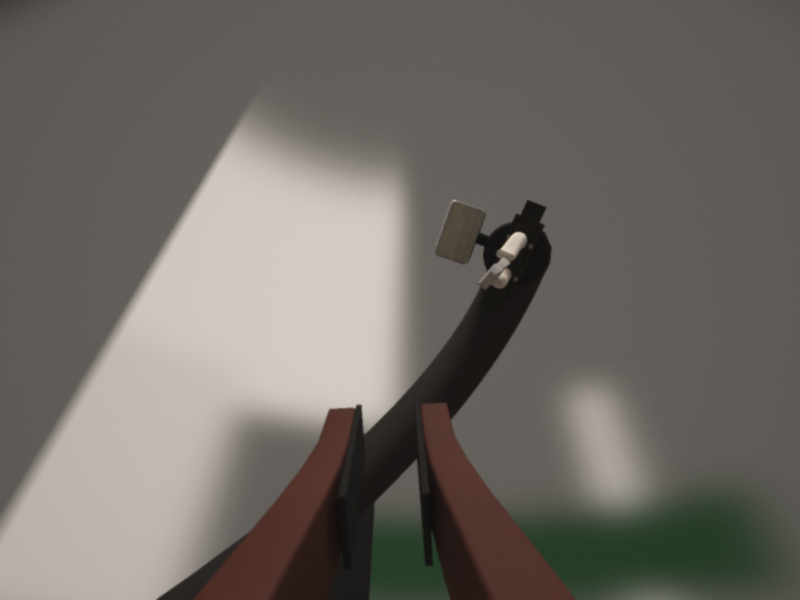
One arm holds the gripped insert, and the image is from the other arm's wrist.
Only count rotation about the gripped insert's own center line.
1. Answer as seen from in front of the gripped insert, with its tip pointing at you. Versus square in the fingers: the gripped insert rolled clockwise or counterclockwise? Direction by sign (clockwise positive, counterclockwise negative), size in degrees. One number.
16

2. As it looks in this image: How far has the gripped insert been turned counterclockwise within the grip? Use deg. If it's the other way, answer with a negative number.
-16

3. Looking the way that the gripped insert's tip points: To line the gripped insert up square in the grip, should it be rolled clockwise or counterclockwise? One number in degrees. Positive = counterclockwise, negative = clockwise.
-16

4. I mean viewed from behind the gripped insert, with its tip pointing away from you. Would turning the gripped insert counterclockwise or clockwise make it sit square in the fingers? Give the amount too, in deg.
clockwise, 16 degrees
